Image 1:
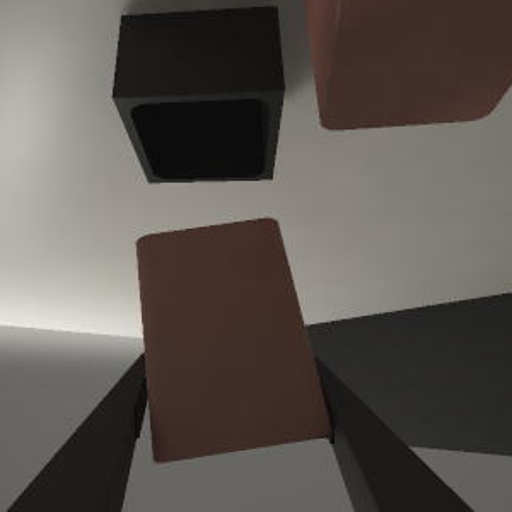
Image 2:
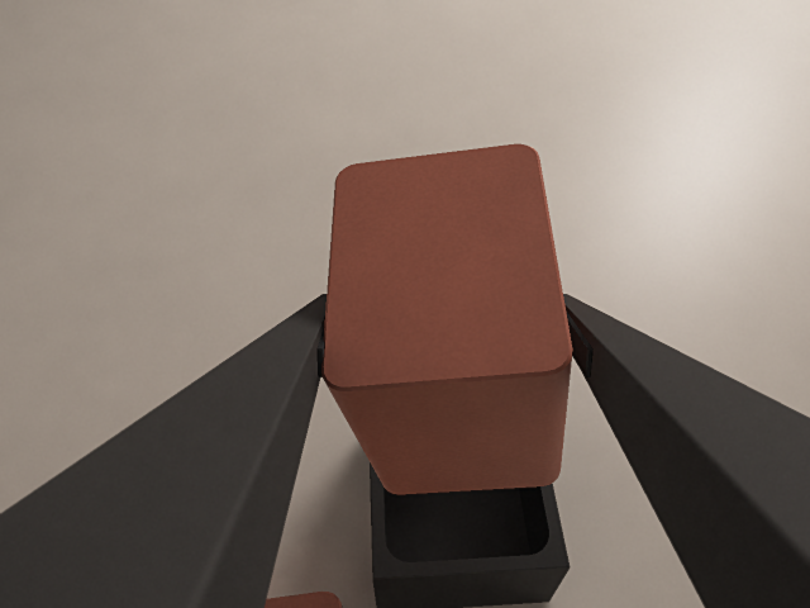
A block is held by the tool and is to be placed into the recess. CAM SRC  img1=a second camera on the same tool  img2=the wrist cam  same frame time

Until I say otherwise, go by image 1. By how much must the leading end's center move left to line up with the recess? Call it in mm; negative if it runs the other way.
1.3
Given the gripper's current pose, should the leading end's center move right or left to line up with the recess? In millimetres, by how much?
1.3 mm left
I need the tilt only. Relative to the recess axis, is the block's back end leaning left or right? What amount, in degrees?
9° right
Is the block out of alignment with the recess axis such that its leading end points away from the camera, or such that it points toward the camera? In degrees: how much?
5° away
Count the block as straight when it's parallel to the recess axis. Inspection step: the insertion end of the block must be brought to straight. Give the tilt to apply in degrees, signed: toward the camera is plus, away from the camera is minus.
5°
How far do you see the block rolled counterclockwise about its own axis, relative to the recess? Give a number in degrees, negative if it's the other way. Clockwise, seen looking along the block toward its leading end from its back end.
-3
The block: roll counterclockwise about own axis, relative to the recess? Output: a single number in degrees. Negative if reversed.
-3
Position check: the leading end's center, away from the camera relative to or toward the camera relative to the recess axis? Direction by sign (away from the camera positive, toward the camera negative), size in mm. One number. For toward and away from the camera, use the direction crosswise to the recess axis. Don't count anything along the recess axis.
-0.1
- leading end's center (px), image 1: (207, 258)
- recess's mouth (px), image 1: (204, 145)
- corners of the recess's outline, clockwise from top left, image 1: (126, 104), (271, 97), (263, 176), (155, 179)
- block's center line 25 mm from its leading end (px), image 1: (220, 336)
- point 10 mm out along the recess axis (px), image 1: (204, 169)
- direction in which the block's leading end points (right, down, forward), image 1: [-0.13, -0.84, 0.52]
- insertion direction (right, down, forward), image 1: [0.02, -0.89, 0.45]
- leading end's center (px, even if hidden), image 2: (464, 387)
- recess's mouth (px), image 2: (458, 461)
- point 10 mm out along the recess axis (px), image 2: (460, 446)
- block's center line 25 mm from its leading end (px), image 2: (454, 335)
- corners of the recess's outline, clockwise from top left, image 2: (379, 384), (519, 376), (553, 553), (386, 563)
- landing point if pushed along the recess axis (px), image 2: (454, 462)
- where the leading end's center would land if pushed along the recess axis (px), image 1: (207, 145)
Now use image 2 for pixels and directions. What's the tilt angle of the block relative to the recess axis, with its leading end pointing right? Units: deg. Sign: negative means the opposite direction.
8
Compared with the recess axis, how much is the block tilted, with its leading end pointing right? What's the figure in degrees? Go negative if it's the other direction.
8
